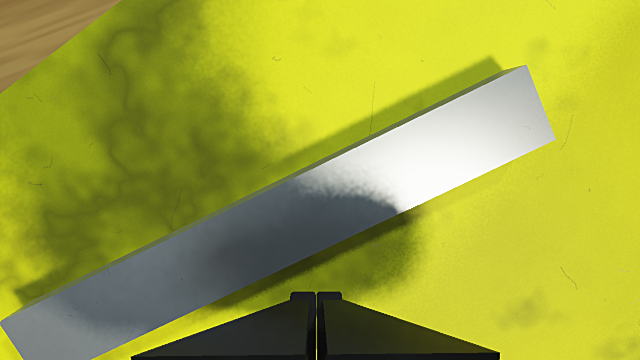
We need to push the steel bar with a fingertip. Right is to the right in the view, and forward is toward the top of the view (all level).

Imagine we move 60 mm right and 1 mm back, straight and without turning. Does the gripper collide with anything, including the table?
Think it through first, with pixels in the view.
Path of the gripper's tip: (316, 315) to (502, 317)
Height above the table: 9 mm to 9 mm
Nothing is in the way.
Answer: No.

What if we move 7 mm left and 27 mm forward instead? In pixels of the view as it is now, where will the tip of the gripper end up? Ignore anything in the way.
(293, 234)

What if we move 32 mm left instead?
(215, 316)

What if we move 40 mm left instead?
(192, 316)

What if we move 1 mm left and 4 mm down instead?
(311, 310)
